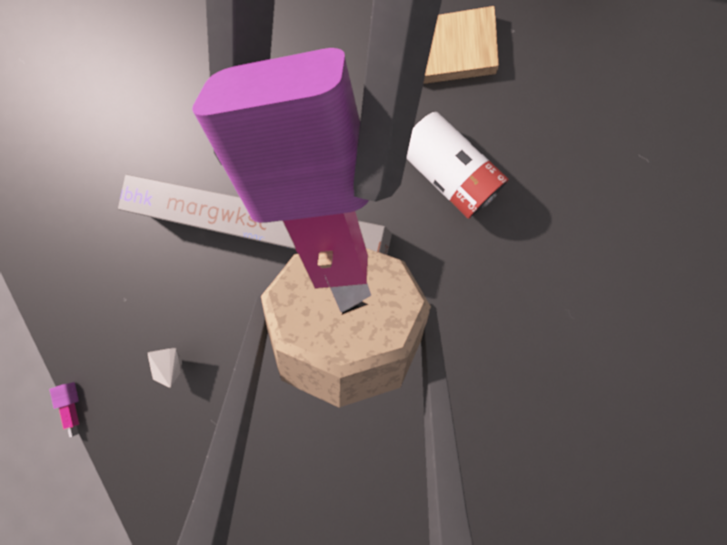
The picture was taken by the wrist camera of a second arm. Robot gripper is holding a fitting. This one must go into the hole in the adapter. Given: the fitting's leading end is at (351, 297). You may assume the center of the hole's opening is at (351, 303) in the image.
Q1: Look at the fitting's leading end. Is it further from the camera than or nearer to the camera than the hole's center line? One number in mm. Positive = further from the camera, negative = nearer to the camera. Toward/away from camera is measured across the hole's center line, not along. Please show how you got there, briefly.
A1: Leading end at (351, 297), hole at (351, 303)
Gap along the axis ≈ 24.4 mm
Pushed straight in, it lands at (348, 370)
Its miss has a component of 66.6 px nearer to the camera
Scale that way ≈ 3.71 px/mm
Offset = 66.6 / 3.71 = 18.0 mm
Answer: -18.0
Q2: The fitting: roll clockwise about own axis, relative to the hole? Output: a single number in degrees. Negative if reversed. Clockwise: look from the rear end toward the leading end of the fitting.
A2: +1
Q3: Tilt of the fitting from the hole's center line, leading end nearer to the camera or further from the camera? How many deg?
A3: 3° further
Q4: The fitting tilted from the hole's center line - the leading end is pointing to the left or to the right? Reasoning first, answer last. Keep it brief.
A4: Leading end at (351, 297)
30 mm back along its center line: (296, 152)
If it were straight, that would be at (359, 142)
The difference has a component of 62.7 px to the left
At about 8.28 px/mm, that's 62.7 / 8.28 = 7.6 mm
Its rear end leans asin(7.6 / 30) = 15° that way, so its leading end points to the right
Answer: right
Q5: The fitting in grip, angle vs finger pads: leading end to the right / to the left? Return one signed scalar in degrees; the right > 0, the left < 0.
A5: +4
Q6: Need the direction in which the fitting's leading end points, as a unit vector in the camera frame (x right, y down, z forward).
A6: [0.21, 0.63, 0.75]
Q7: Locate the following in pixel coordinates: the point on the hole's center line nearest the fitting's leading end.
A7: (355, 227)
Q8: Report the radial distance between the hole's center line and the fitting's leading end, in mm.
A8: 17.9
